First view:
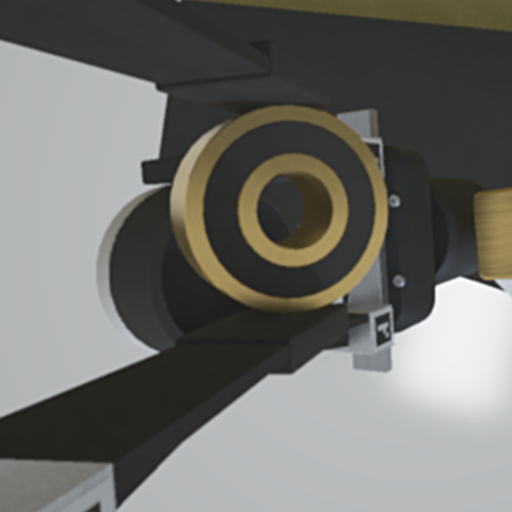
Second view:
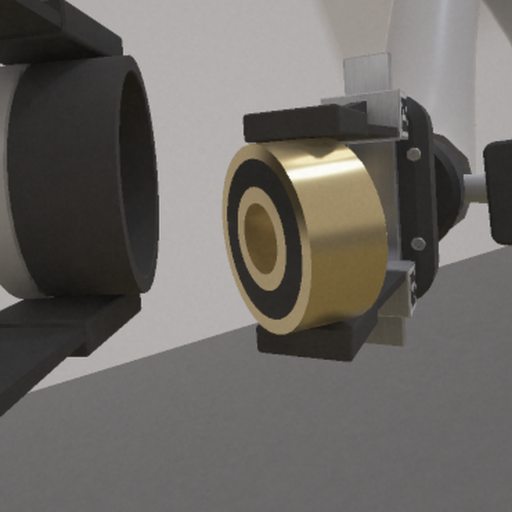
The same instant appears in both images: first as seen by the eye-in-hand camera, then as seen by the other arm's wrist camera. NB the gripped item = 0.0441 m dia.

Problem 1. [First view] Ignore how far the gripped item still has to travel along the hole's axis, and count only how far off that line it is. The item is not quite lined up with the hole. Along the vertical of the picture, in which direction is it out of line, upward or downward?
Upward

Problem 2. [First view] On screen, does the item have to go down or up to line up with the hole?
Down

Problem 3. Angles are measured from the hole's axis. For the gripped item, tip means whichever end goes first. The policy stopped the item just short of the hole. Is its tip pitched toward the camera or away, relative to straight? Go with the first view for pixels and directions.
Its tip is pitched away from the camera.

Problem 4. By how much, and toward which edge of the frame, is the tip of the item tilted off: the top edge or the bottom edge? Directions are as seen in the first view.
4.7° toward the top edge

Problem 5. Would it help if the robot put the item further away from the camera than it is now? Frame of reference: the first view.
Yes

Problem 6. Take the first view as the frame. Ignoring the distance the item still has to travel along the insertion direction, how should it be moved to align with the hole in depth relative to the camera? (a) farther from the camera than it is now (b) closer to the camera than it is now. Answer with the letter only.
a
